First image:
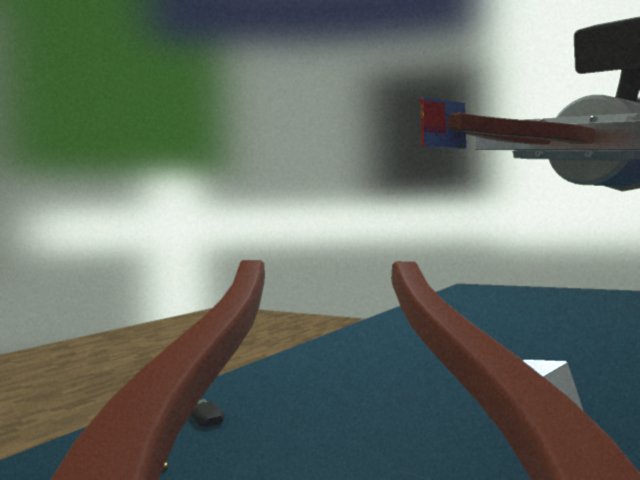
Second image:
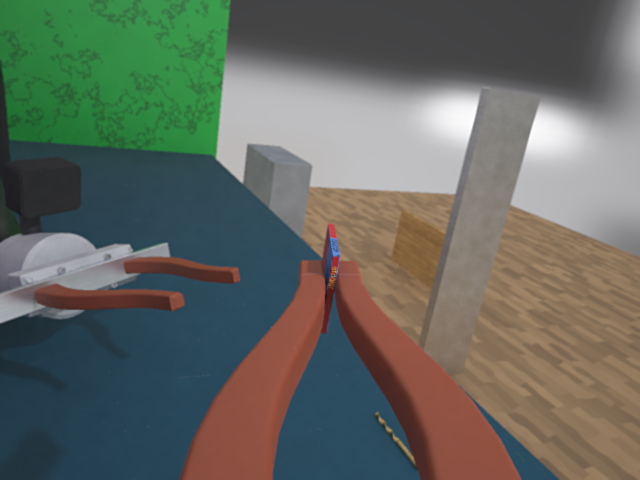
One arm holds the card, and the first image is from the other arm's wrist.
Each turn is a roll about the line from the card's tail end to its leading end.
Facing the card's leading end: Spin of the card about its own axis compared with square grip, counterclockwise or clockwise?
counterclockwise

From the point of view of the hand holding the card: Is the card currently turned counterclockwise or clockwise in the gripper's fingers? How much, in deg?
8° clockwise
